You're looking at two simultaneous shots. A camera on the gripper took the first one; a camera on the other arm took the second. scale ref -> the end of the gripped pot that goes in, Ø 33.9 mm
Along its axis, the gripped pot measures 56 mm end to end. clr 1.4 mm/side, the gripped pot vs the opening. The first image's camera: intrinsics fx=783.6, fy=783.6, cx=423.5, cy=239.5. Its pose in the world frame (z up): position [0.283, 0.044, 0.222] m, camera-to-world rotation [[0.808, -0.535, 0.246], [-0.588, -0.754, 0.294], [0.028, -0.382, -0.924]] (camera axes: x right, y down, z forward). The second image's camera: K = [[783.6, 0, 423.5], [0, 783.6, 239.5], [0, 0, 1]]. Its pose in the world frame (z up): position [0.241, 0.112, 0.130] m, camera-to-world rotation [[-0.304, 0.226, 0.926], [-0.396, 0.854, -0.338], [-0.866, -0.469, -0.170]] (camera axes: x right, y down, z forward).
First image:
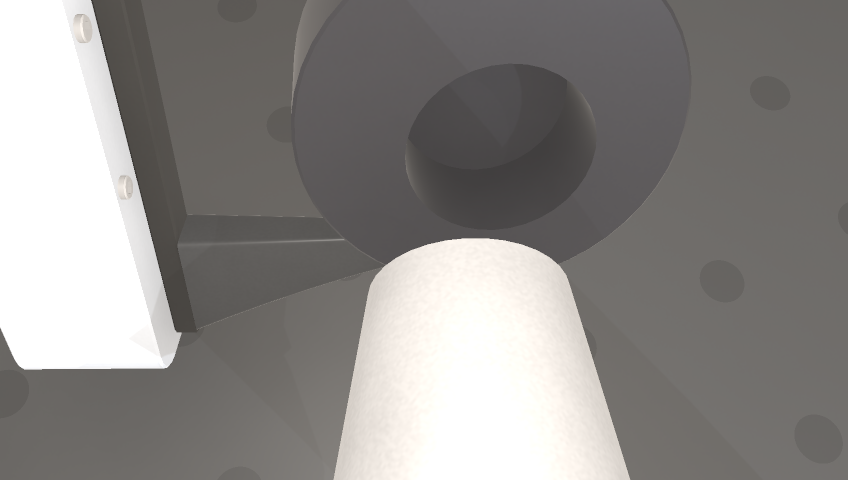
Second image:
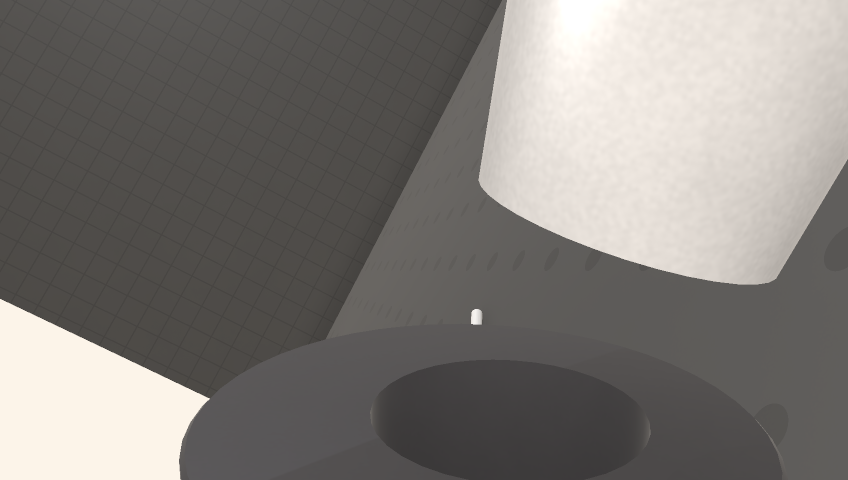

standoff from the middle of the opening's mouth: 28 mm
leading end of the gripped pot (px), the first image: [468, 299]
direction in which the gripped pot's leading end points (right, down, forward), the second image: [-0.25, 0.92, 0.30]
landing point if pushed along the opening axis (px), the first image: [446, 202]
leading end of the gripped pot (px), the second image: [623, 219]
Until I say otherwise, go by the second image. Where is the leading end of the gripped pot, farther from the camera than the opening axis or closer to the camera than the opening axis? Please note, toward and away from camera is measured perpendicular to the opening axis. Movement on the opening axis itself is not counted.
closer
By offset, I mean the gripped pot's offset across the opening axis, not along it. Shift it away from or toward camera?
Away
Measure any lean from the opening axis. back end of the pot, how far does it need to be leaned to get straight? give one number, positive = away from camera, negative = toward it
+2°
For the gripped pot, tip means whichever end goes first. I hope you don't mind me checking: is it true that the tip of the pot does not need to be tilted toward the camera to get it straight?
No
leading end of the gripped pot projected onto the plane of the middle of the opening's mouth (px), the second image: [607, 448]
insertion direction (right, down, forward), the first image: [-0.11, -0.62, 0.78]
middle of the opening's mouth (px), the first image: [501, 153]
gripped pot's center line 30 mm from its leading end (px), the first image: [478, 473]
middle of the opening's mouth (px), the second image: [507, 411]
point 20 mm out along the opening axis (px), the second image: [513, 266]
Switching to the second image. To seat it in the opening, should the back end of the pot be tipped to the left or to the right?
left
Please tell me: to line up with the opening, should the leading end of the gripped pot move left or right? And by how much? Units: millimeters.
left, 13 mm
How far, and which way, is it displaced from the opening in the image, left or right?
13 mm right
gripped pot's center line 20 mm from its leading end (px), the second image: [686, 42]
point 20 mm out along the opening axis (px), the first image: [523, 215]
